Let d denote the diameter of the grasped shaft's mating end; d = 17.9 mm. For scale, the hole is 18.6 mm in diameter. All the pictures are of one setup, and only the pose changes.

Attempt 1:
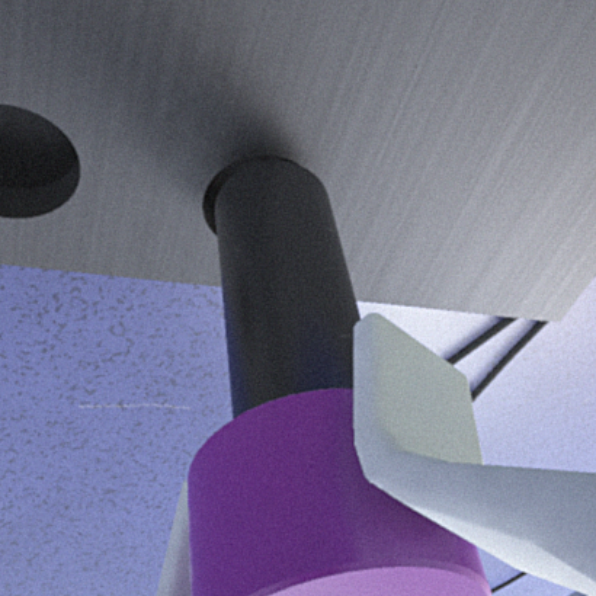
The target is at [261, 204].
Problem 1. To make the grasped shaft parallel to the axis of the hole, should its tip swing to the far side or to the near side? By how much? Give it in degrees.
2° to the near side
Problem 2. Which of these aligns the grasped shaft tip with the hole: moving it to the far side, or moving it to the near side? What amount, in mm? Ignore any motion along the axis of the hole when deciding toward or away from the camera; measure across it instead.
1 mm to the far side

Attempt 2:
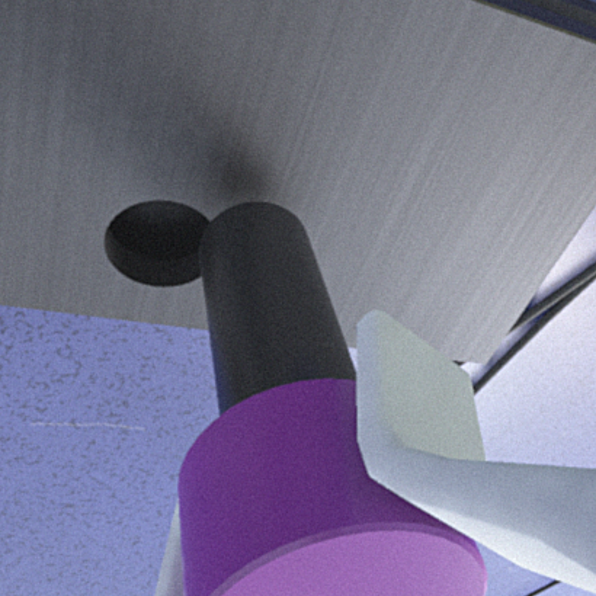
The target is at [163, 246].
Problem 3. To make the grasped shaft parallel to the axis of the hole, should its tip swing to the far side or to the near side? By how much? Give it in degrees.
8° to the near side
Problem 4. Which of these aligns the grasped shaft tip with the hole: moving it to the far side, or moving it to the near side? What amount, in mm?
3 mm to the far side

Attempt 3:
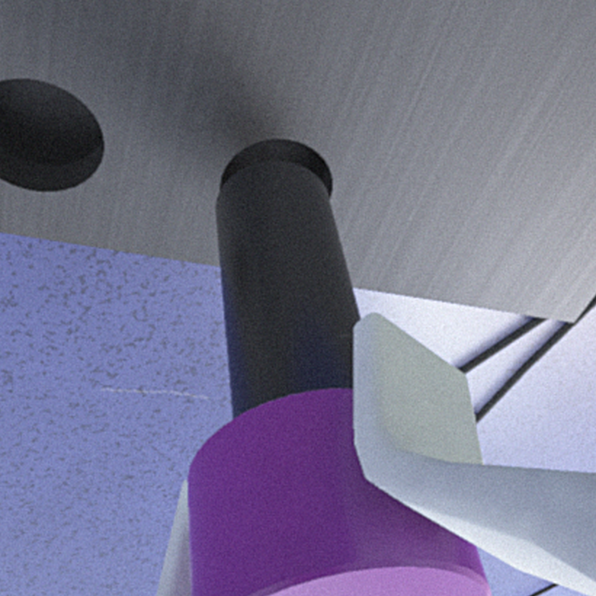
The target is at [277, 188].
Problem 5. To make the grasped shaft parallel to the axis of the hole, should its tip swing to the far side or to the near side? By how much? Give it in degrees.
0°
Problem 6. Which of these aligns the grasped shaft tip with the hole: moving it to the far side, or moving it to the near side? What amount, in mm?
1 mm to the far side

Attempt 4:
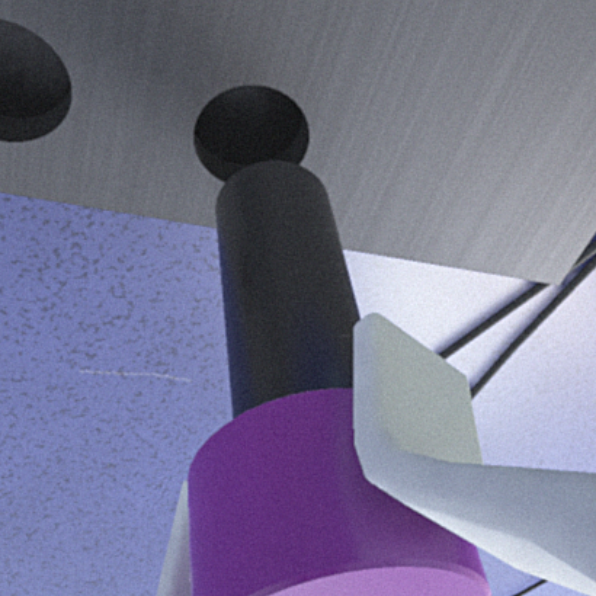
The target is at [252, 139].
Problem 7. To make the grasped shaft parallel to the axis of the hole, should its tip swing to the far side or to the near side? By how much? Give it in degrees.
1° to the far side
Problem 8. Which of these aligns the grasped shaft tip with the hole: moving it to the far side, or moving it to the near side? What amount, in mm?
6 mm to the near side

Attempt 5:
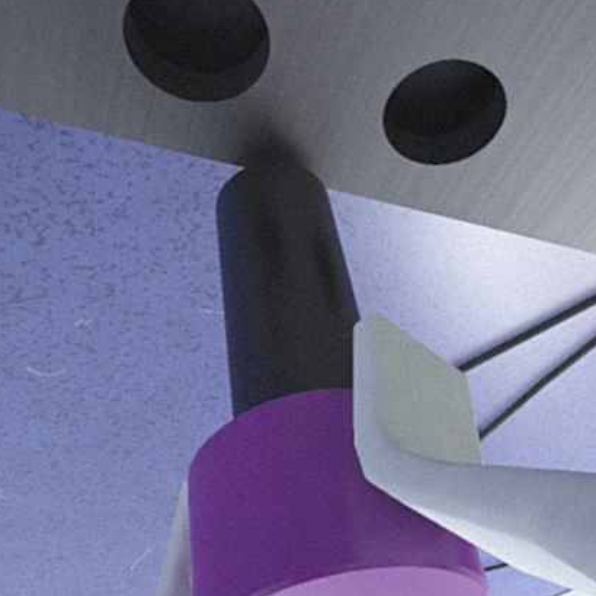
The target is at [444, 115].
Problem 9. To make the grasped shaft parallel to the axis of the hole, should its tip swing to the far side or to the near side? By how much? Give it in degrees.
5° to the near side
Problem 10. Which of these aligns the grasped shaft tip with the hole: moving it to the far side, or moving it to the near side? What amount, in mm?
11 mm to the near side

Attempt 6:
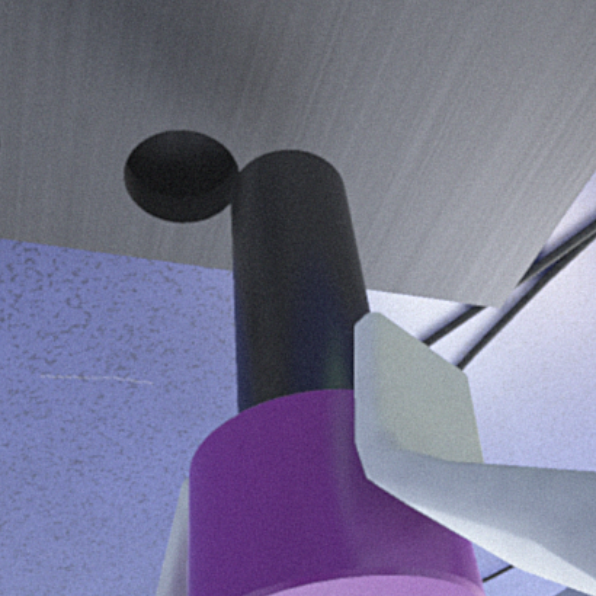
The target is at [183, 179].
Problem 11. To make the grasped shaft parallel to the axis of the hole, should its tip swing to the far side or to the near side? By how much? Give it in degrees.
0°
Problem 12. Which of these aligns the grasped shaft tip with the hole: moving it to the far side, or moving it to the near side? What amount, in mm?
3 mm to the far side

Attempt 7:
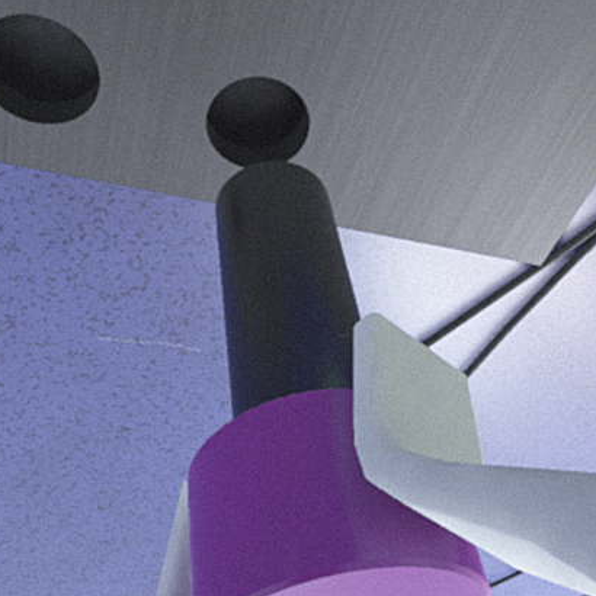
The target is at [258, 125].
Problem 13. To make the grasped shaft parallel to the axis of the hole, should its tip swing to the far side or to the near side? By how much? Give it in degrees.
0°
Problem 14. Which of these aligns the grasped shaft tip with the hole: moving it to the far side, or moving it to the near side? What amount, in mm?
0 mm

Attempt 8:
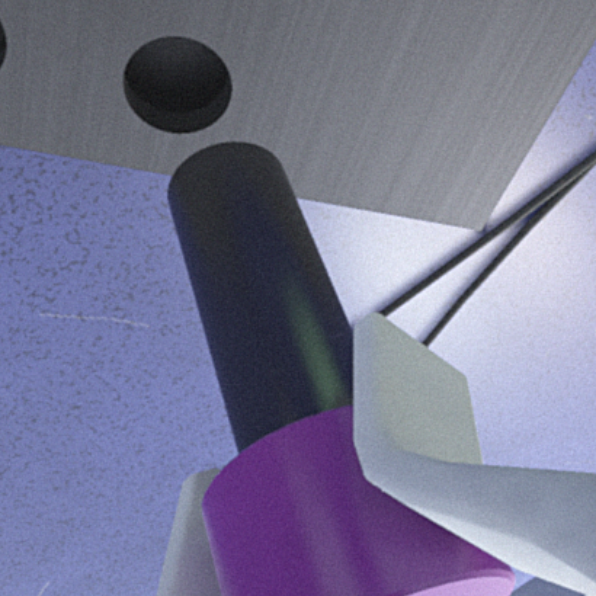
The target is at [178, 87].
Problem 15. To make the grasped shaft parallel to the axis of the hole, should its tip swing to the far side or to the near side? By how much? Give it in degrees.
6° to the far side
